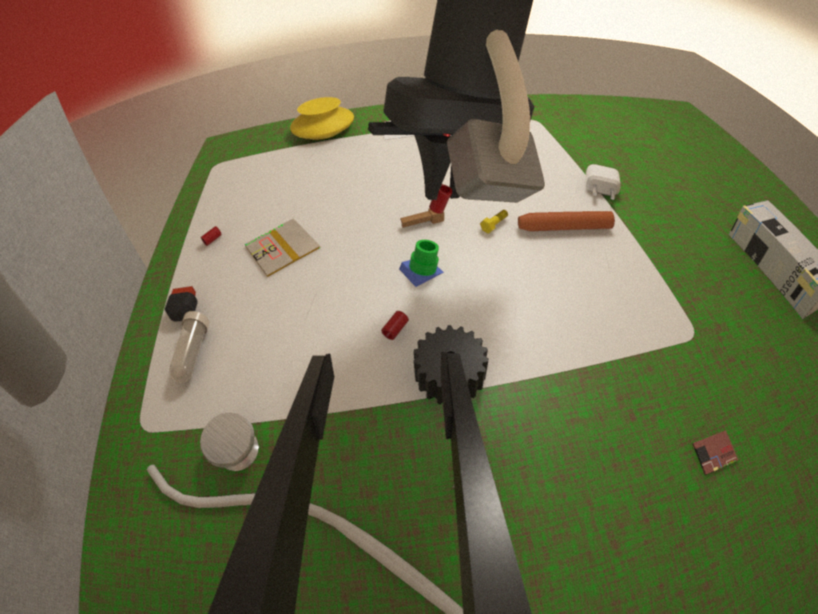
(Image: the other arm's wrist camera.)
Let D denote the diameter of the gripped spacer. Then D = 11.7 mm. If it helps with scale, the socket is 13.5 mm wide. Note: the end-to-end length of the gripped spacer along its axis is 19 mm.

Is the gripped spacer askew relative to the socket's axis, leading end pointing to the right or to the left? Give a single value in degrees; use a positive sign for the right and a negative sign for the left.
-8
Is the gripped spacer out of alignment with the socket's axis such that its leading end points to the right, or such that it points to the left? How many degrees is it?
Left, 8°
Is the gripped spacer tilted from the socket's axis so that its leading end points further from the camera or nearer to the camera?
Further
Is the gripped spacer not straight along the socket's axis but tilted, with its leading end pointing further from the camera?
Yes
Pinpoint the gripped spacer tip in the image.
(436, 208)
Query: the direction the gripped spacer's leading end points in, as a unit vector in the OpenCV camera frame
[-0.26, 0.57, 0.78]
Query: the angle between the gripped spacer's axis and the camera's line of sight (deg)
53°
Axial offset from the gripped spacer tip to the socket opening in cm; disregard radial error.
3.45 cm
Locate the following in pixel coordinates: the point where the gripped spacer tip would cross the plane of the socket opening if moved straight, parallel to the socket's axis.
(428, 246)
